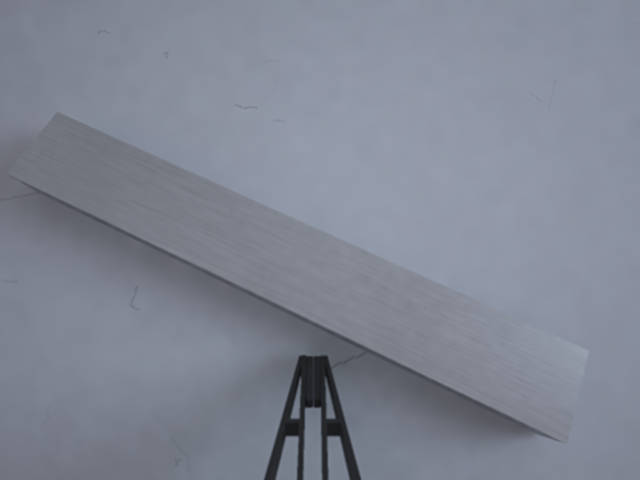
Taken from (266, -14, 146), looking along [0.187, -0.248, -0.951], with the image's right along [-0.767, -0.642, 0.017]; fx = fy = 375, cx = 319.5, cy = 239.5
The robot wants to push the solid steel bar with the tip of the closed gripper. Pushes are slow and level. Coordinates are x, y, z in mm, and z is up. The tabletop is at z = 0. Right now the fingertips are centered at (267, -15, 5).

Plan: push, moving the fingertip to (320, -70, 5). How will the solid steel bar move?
It slides, and turns counterclockwise by about 30° (seen from above).
